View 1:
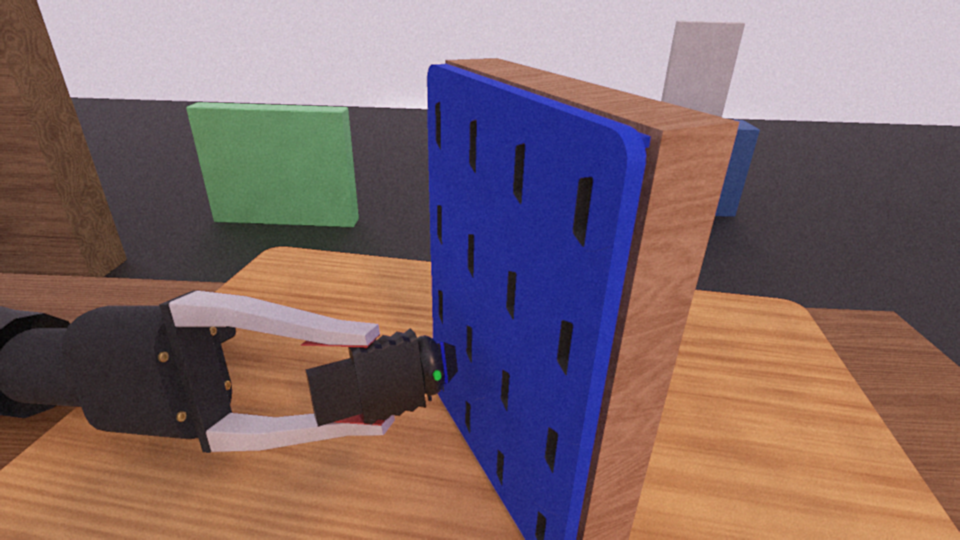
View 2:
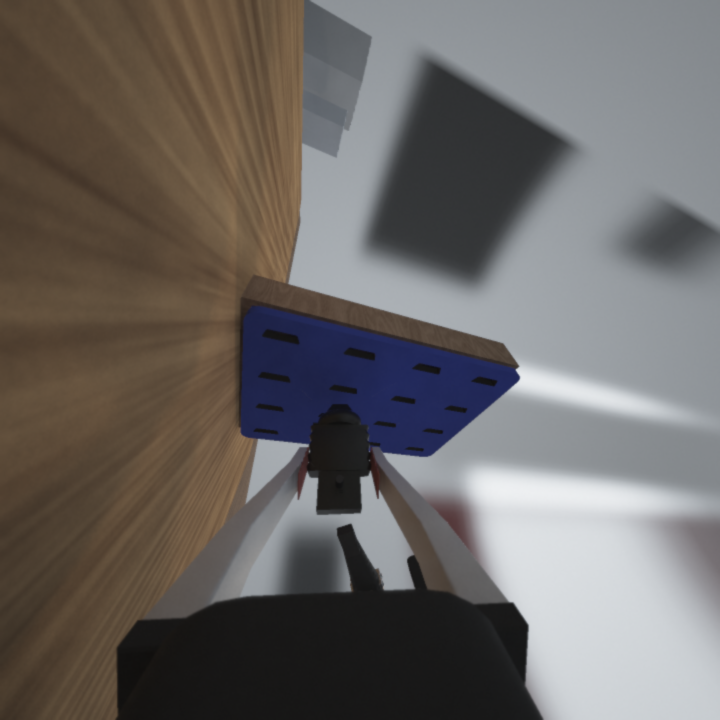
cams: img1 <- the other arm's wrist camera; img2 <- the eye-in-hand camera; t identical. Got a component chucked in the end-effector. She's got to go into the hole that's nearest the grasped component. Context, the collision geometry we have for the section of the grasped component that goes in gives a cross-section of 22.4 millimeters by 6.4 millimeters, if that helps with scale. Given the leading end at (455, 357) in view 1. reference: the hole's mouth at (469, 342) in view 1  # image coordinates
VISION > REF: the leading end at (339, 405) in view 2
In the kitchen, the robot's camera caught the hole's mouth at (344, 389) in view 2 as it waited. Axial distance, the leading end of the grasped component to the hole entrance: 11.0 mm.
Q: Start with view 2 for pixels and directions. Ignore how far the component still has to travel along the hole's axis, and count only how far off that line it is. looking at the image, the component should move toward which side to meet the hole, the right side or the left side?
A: the right side
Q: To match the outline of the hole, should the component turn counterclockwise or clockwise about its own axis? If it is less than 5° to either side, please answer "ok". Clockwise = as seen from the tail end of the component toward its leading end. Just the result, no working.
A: clockwise
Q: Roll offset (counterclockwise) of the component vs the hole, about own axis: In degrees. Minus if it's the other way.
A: 15
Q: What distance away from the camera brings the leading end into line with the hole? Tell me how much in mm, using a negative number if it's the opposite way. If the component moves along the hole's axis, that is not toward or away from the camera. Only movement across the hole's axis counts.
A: -6.0
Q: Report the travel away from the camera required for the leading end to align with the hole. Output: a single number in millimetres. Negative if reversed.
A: -6.0
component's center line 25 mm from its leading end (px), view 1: (408, 370)
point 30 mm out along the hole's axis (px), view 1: (415, 357)
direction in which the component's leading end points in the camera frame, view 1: [0.90, -0.20, 0.39]
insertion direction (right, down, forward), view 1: [0.90, -0.20, 0.39]
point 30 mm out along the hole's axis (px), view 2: (344, 423)
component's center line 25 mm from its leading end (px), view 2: (339, 435)
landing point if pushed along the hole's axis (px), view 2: (340, 394)
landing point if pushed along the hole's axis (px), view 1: (474, 352)
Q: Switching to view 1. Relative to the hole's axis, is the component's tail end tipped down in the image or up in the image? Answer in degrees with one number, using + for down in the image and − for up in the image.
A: 0
